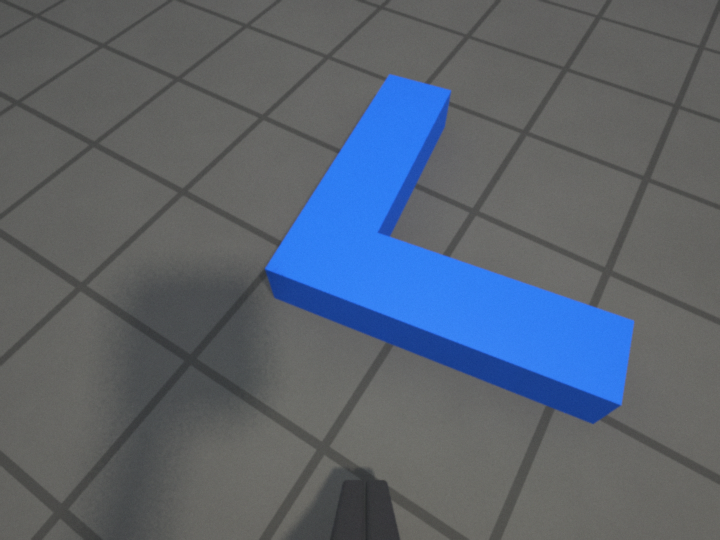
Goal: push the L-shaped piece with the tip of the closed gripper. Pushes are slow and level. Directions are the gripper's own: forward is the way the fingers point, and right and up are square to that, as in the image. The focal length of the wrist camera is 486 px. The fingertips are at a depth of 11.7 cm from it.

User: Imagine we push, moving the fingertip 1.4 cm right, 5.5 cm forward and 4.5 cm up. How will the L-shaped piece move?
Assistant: It slides along with almost no turn.

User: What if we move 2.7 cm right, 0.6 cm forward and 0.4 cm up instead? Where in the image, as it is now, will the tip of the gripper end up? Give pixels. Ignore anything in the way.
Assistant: [473, 464]

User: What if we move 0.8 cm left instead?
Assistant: [332, 495]

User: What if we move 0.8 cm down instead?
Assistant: [365, 521]

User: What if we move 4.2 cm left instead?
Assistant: [189, 495]

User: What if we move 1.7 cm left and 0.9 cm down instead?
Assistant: [294, 523]
